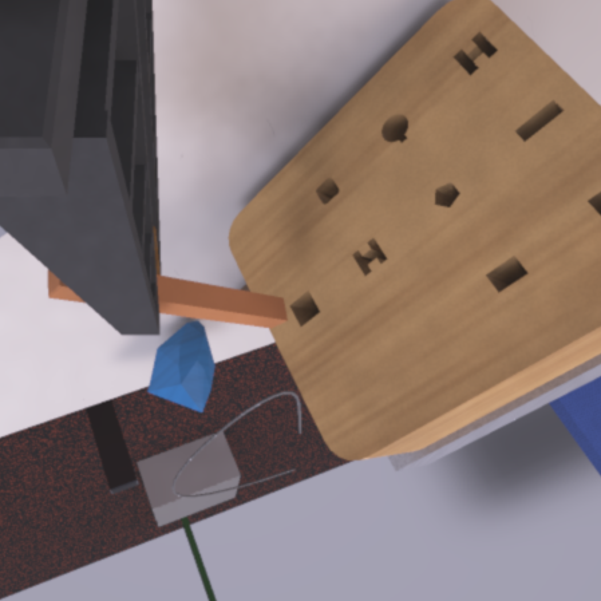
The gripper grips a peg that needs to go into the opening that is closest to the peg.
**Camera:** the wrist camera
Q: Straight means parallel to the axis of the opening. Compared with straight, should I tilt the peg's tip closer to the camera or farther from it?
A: Farther from the camera.

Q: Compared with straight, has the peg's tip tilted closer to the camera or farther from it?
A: Closer to the camera.

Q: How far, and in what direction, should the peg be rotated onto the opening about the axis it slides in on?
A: 16 degrees counterclockwise

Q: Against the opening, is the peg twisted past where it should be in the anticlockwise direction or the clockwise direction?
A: clockwise

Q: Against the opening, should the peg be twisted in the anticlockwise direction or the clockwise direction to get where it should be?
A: anticlockwise

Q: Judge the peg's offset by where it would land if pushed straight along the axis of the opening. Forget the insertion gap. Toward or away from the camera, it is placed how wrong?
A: Too far away from the camera

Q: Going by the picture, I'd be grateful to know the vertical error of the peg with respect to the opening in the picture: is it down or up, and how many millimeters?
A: Down, 3 mm

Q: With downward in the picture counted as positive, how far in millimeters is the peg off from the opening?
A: +3 mm
